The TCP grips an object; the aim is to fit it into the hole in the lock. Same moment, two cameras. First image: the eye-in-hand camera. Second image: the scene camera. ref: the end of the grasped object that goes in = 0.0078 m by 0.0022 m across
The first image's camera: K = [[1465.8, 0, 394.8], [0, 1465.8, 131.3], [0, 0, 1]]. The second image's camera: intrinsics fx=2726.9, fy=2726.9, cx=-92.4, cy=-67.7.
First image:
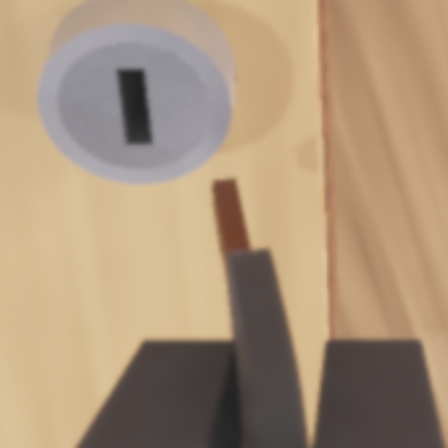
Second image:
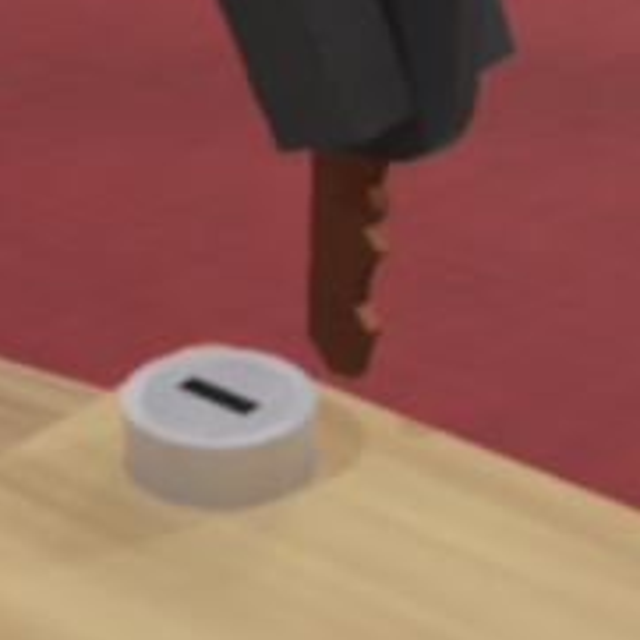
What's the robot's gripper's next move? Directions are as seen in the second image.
Tilt the object's rear end 3° left and 10° towards the camera, pivoting on its leading end. Move the object 11.6 mm left. Then push it straight in.
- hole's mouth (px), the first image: (135, 107)
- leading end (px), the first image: (223, 197)
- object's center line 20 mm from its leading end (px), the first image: (249, 328)
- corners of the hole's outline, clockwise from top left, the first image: (115, 68), (145, 68), (153, 144), (125, 144)
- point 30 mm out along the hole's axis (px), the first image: (92, 331)
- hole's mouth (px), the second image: (218, 396)
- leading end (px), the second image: (348, 373)
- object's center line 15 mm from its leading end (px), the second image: (352, 211)
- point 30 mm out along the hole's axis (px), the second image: (206, 91)
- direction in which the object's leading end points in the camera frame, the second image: [0.00, 0.98, 0.18]
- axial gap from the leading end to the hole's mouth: 2.2 mm
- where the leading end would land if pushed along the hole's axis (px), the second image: (348, 395)
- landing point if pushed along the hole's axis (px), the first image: (224, 183)
